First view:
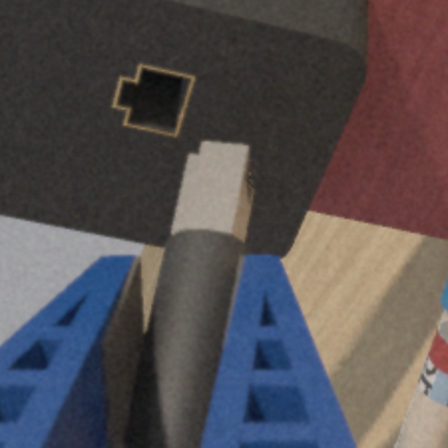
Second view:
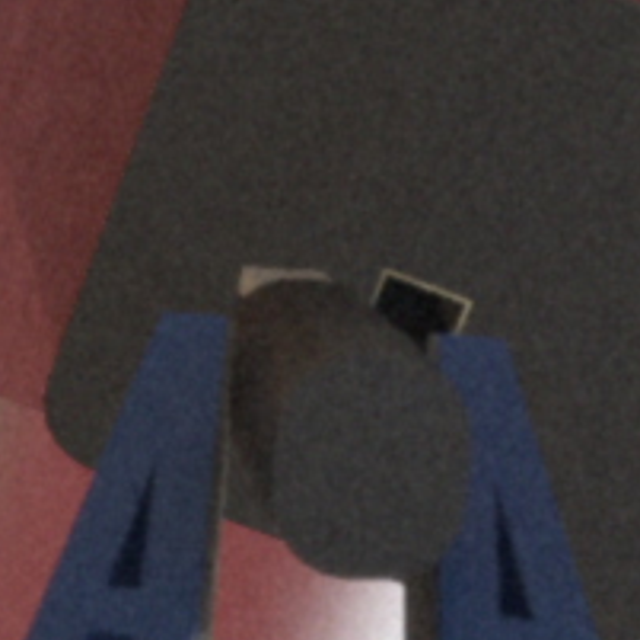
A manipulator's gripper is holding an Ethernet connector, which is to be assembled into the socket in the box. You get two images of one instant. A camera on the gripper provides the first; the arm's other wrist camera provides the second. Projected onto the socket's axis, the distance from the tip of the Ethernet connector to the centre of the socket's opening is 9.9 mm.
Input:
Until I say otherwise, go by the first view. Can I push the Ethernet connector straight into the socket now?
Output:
Not yet. Tilt the Ethernet connector's tail end 4 degrees right and 8 degrees closer to the camera, pivoting on its tip. Turn it 17 degrees clockwise, as seen from its tail end. Move the Ethernet connector 11.2 mm left and 1.1 mm closer to the camera. Then guide it straight in.
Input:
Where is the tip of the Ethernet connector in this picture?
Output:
[228, 166]
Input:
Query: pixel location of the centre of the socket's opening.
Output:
[158, 101]
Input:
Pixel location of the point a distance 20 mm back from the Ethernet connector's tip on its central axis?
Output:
[204, 285]
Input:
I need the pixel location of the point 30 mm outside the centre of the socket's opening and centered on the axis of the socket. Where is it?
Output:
[133, 262]
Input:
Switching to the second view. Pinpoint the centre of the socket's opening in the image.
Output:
[399, 353]
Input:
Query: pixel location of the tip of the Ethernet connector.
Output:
[276, 340]
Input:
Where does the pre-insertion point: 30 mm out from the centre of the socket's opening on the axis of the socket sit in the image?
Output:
[423, 462]
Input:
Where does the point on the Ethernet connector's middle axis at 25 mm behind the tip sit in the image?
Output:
[315, 393]
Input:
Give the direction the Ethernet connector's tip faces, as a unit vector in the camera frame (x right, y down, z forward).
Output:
[-0.09, -0.20, 0.97]
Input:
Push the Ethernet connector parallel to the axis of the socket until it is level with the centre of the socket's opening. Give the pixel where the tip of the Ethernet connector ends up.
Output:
[276, 310]
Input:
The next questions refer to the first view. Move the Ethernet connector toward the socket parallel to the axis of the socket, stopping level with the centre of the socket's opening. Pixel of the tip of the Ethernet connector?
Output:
[233, 116]
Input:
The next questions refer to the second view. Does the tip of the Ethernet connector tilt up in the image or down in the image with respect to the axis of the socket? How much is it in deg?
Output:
6 degrees down
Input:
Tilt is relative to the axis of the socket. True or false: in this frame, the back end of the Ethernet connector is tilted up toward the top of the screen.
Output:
True
